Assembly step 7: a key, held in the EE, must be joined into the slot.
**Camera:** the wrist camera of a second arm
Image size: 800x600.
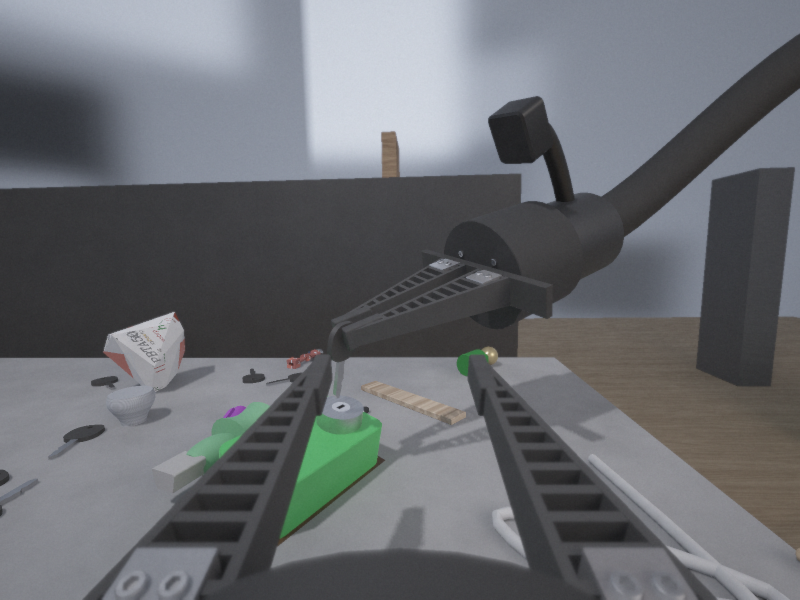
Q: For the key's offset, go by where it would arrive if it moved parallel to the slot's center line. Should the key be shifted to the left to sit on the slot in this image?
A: No
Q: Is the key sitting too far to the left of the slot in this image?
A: Yes
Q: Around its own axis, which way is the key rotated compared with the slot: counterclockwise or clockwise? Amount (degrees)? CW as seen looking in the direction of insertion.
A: Hard to tell from this view: somewhere between 24° clockwise and 25° counterclockwise. A closer look or another angle would help.
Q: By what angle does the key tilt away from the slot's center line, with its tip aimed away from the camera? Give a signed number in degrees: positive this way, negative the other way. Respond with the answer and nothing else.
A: 0
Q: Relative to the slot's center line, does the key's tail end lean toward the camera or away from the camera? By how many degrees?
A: 0°
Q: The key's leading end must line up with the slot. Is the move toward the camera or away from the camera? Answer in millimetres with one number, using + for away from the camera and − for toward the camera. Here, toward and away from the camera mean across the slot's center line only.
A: 8.1
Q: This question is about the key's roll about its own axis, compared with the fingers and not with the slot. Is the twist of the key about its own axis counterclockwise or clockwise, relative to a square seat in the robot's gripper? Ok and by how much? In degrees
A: Can't tell exactly from this view: probably between 15° clockwise and 33° counterclockwise. A closer look or another angle would help.
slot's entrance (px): (341, 406)
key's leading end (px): (336, 397)
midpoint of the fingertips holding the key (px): (340, 335)
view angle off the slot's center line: 60°
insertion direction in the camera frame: [-0.14, 0.96, 0.23]
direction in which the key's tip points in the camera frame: [-0.14, 0.96, 0.23]
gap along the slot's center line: 10.9 mm
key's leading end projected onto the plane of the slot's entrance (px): (335, 412)
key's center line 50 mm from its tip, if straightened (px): (345, 322)
